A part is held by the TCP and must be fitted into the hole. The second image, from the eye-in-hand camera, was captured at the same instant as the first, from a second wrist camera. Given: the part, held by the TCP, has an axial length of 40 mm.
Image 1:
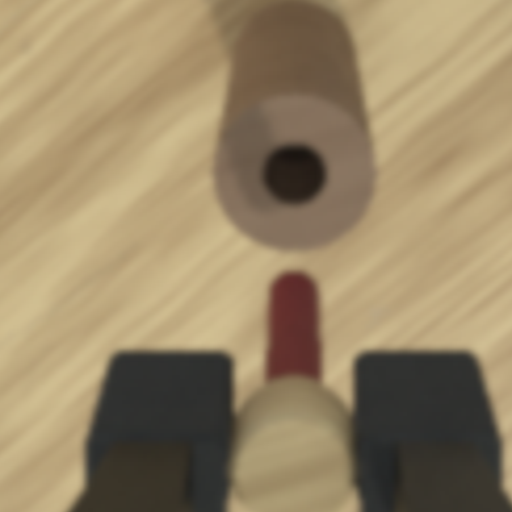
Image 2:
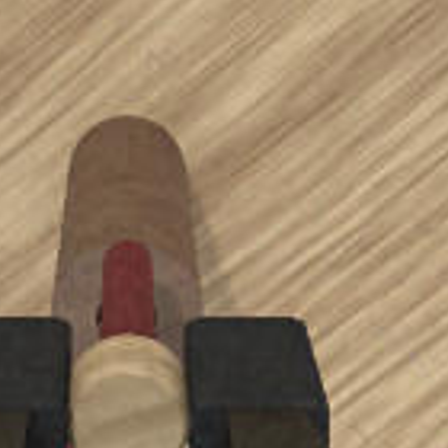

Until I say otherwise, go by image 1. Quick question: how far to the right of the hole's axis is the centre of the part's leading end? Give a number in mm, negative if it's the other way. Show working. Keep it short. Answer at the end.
Tip at (294, 294), hole at (294, 174)
Gap along the axis ≈ 9.9 mm
Pushed straight in, it lands at (294, 262)
Its miss has a component of 0.8 px to the left
Scale that way ≈ 10.06 px/mm
Offset = 0.8 / 10.06 = 0.1 mm
Answer: -0.1

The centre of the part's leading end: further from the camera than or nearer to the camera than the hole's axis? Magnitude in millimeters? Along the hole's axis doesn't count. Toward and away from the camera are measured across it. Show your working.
Image 1: tip at (294, 294), hole at (294, 174)
Image 2: tip at (127, 263), hole at (127, 317)
Let g be the gap along the axis, d the offset away from image 1's camera, and s the offset to the right in image 1
s ≈ -0.1 mm
In image 1 it looks 11.4 mm out along the axis: 0.26 g + 0.97 d = 11.4
In image 2 it looks -5.2 mm out along the axis: 0.34 g - 0.94 d = -5.2
Solving: g = 9.9 mm, d = 9.1 mm
Answer: 9.1 mm further
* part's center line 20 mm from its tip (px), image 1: (293, 372)
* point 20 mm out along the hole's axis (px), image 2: (126, 390)
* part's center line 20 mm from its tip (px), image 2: (127, 334)
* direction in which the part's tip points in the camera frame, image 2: [0.00, -0.25, 0.97]
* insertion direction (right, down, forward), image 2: [0.00, -0.26, 0.97]
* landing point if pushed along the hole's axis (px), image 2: (127, 234)

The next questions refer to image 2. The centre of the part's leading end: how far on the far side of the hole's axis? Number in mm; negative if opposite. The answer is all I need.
-9.2

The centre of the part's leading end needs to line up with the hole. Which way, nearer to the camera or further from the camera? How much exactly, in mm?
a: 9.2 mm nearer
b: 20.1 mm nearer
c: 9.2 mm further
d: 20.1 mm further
c

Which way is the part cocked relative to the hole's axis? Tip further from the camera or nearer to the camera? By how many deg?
0 deg
